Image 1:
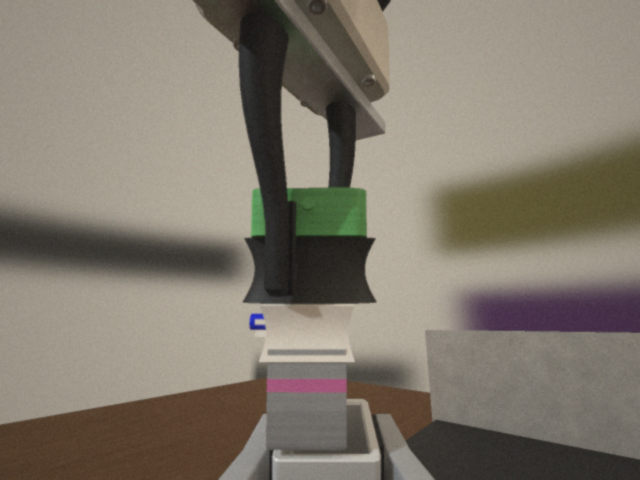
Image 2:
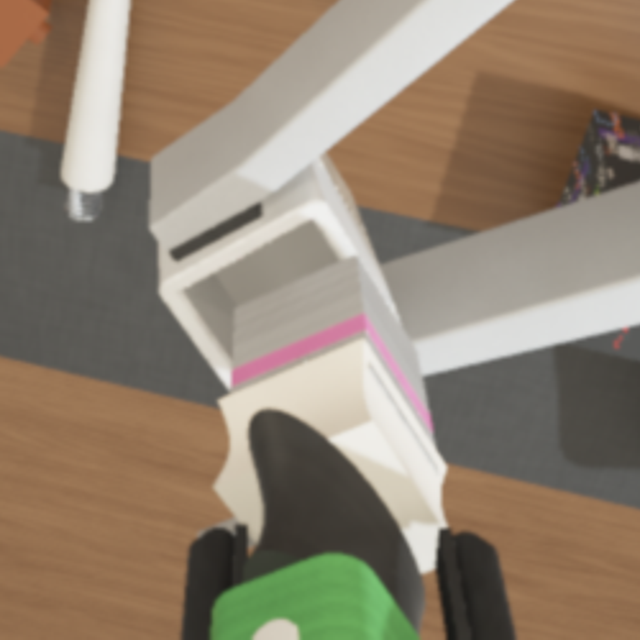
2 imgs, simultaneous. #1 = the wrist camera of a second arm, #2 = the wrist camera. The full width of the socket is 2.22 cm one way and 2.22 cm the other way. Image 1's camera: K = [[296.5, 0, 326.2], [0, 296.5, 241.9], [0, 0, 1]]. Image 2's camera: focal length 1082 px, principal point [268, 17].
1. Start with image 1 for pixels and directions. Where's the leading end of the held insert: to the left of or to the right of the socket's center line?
Left
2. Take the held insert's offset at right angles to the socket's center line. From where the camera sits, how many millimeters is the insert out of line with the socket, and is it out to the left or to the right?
5.2 mm, to the left
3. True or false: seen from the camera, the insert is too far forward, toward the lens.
True
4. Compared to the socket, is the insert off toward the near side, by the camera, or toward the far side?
Toward the near side, 4.3 mm.
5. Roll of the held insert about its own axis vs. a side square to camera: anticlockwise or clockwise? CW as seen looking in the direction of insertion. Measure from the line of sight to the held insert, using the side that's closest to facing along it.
Clockwise
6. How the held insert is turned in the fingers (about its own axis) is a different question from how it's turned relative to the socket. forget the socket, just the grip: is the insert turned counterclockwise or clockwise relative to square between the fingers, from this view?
counterclockwise
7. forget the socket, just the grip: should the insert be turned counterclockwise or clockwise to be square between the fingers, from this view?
clockwise
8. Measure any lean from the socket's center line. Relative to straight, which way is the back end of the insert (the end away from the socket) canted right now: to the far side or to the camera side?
Far side
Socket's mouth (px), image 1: [326, 424]
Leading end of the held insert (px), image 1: [308, 429]
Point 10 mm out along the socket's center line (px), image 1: [326, 391]
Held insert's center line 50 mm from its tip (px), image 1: [309, 252]
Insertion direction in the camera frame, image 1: [0.00, 1.00, 0.03]
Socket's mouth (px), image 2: [283, 310]
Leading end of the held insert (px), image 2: [326, 326]
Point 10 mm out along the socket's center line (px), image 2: [292, 352]
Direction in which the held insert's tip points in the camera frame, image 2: [0.01, -0.40, 0.92]
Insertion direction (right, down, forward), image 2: [-0.11, -0.33, 0.94]
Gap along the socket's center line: 1.4 mm
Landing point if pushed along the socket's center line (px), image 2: [325, 320]
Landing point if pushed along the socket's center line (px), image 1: [308, 434]
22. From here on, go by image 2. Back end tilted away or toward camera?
away
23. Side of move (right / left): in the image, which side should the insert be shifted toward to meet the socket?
Left
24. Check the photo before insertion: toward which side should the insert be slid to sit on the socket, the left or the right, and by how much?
The left, 5.7 mm
